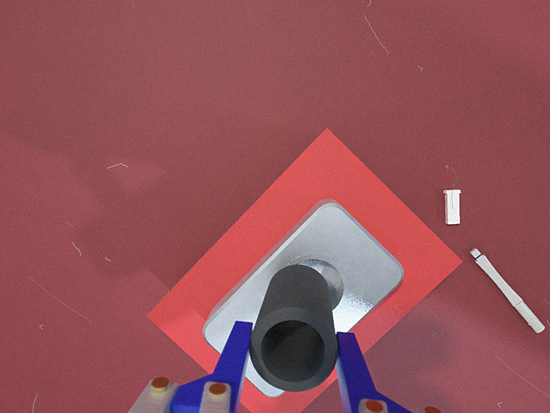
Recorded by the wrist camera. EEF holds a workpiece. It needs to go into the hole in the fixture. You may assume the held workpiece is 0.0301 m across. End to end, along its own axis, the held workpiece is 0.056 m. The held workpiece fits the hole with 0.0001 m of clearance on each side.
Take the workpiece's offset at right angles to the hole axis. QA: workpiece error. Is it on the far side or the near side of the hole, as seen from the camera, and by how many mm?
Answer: Near side, 0.9 mm
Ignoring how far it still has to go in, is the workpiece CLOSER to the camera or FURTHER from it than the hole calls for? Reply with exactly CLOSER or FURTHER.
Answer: CLOSER
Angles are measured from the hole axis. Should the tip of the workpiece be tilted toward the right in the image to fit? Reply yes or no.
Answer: no
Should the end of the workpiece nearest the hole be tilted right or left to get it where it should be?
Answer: left
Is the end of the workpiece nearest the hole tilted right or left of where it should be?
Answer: right
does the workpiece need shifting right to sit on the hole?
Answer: yes
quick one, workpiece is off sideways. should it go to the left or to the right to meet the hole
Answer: to the right
